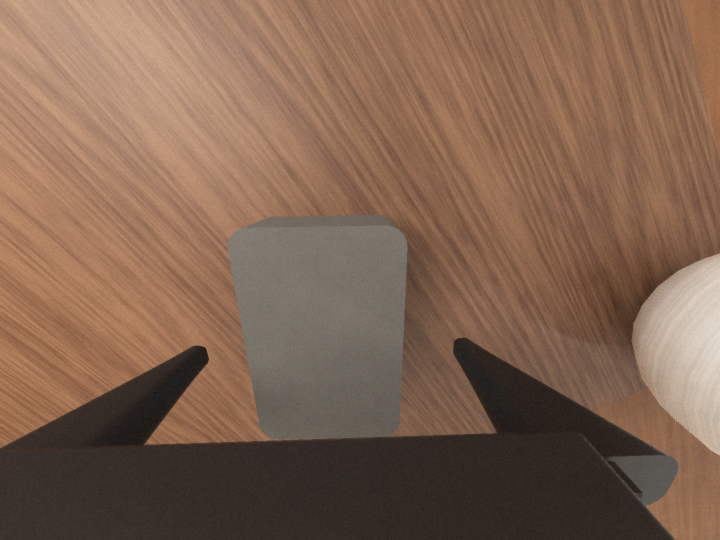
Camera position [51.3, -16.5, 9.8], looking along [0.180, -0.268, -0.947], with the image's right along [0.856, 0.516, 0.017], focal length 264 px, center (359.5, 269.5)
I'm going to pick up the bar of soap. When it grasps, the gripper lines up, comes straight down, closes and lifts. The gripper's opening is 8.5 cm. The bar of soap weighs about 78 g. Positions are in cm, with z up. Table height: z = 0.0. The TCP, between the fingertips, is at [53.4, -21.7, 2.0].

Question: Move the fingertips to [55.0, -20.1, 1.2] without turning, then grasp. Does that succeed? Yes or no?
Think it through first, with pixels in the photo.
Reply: Open fingertips: [276, 327] and [505, 320]
Their height above the table: 1.2 cm
Way in: a finger hits the bar of soap at [261, 352].
Answer: No

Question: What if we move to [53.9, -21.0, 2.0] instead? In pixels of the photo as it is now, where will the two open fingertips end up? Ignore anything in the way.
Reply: [227, 343] and [476, 336]

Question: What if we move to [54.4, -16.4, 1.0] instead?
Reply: [308, 232] and [560, 226]

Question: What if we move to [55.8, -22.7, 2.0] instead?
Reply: [260, 401] and [487, 394]
